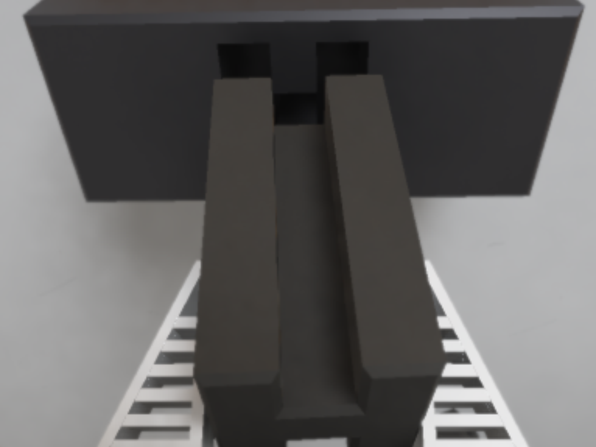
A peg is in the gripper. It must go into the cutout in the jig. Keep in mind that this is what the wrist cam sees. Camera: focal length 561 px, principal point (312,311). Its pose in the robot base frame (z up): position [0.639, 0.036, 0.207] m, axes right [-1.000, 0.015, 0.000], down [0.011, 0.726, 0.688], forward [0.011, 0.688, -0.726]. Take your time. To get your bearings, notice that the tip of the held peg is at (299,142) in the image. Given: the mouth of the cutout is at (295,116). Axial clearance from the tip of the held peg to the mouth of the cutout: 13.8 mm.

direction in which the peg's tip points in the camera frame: [-0.06, -0.82, 0.58]
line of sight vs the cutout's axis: 24°
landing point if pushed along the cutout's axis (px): (300,114)
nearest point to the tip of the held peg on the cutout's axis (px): (294,143)
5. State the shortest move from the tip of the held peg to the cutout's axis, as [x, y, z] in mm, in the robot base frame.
[1.1, 0.4, 0.0]
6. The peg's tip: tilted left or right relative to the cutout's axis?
left
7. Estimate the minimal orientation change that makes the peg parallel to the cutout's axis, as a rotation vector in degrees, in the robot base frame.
[11, 3, 0]
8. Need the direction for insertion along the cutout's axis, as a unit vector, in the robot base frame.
[0.00, 0.00, -1.00]
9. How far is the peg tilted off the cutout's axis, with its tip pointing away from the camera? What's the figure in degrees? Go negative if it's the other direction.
-11
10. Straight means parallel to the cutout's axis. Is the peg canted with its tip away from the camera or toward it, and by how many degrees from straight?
Tip toward the camera, 11°
